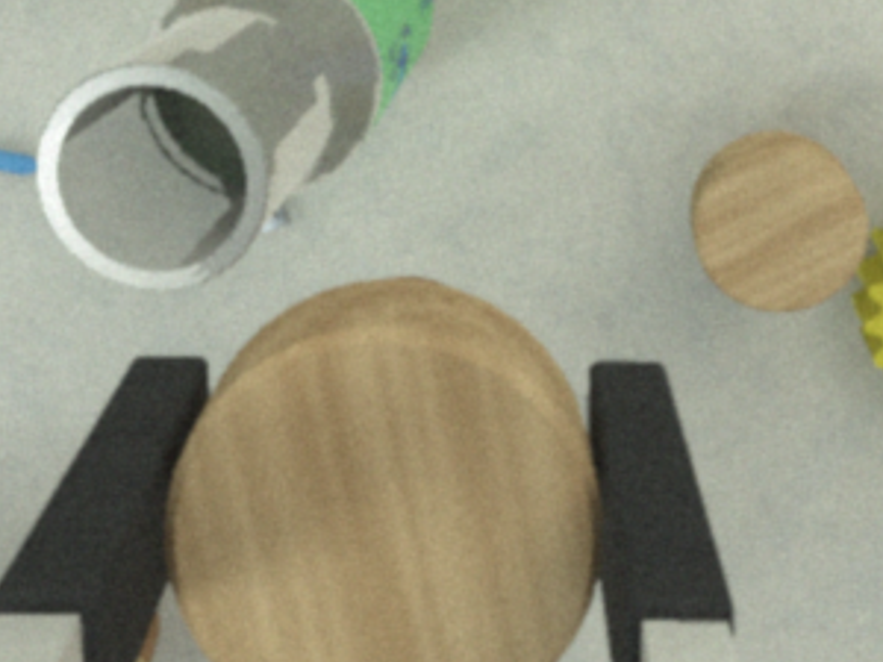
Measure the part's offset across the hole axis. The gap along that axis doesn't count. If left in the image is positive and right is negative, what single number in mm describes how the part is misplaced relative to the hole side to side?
-38.8 mm
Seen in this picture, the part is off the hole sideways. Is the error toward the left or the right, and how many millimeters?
Toward the right, 38.8 mm
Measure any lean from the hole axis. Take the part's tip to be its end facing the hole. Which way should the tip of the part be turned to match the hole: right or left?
Right
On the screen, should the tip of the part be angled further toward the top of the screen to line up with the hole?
Yes
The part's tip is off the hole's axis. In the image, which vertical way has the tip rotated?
Down
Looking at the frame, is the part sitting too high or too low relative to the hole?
Too low
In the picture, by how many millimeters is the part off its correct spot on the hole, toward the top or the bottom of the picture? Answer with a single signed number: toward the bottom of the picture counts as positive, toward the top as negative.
+11.3 mm
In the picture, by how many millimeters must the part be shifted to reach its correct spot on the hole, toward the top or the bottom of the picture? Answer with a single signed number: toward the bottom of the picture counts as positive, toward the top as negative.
-11.3 mm
